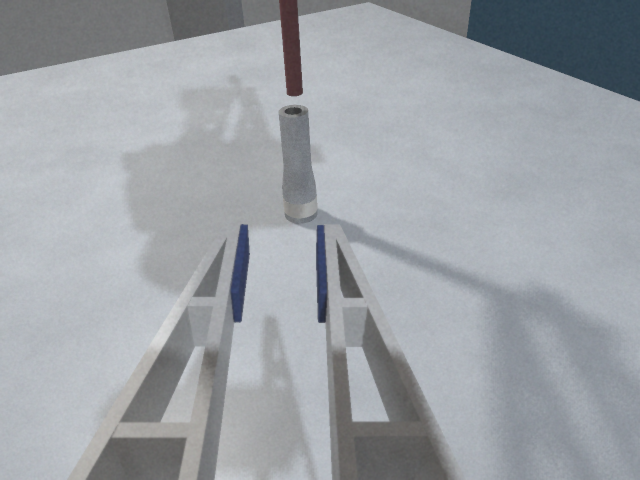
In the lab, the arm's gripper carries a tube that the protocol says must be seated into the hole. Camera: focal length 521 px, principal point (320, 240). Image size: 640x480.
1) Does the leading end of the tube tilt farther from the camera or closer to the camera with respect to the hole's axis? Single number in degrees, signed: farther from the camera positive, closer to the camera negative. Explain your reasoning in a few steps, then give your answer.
If it were straight, the tube would be seen about 68° from end-on
It's seen about 68° from end-on
Its upper end leans 68 - 68 = 0°
=> 0
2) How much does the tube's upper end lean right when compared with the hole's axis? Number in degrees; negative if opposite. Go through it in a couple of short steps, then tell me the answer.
Leading end at (294, 93)
30 mm back along its center line: (290, 34)
If it were straight, that would be at (290, 34)
The difference has a component of 0.0 px right
At about 2.04 px/mm, that's 0.0 / 2.04 = 0.0 mm
Its upper end leans asin(0.0 / 30) = 0° that way
=> 0
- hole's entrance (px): (293, 110)
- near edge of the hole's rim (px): (293, 114)
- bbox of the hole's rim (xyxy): [284, 107, 302, 114]
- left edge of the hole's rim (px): (284, 111)
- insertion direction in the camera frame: [0.04, 0.78, 0.62]
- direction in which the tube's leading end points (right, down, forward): [0.04, 0.78, 0.62]
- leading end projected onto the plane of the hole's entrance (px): (296, 111)
